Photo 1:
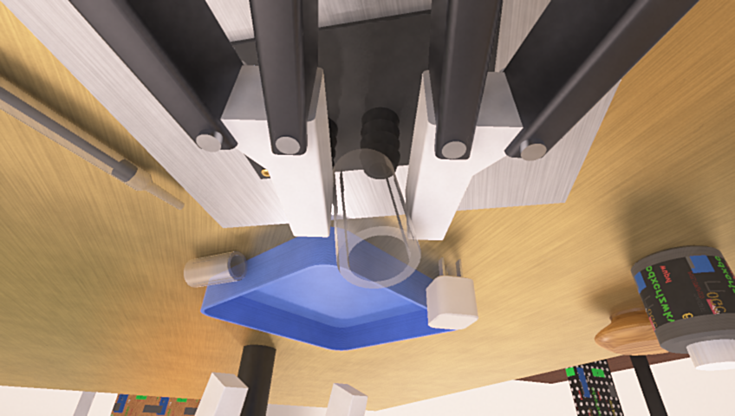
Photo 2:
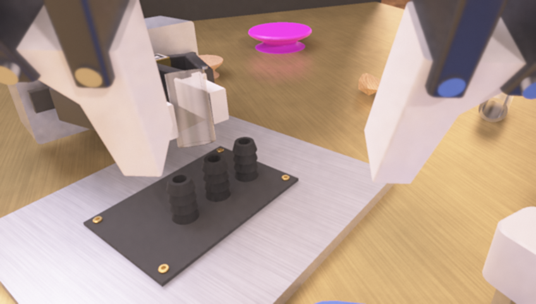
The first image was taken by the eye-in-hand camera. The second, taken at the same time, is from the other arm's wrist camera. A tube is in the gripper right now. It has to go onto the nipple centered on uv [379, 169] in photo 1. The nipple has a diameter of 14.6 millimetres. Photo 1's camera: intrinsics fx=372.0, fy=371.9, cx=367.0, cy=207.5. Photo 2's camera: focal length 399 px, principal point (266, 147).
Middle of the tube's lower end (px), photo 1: (363, 176)
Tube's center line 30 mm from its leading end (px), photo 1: (375, 237)
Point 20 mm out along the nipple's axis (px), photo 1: (379, 218)
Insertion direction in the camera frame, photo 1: [0.03, -0.83, 0.55]
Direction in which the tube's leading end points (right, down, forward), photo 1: [-0.11, -0.58, 0.80]
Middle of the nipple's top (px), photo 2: (214, 158)
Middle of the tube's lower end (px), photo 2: (197, 143)
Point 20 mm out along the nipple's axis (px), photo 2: (210, 125)
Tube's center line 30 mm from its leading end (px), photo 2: (187, 87)
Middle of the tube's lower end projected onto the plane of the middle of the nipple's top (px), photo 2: (199, 157)
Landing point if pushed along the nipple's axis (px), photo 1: (363, 156)
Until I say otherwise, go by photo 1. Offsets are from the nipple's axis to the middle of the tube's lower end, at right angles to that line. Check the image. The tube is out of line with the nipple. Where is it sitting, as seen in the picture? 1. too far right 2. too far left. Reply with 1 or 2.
2
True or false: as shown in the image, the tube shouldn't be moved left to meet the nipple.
True
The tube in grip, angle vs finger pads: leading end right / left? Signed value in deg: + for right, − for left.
-7.5
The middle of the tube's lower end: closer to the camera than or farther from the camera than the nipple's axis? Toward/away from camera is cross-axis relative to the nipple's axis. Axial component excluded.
Closer
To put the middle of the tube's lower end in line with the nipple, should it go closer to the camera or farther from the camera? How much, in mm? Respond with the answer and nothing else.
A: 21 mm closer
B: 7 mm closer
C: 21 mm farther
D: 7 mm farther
D
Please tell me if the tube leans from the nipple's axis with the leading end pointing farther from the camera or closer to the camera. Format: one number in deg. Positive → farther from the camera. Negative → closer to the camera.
20.4
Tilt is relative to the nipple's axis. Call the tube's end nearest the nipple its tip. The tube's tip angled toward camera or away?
away
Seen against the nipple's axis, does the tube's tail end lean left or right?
Right
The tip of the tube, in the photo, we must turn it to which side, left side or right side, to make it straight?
right
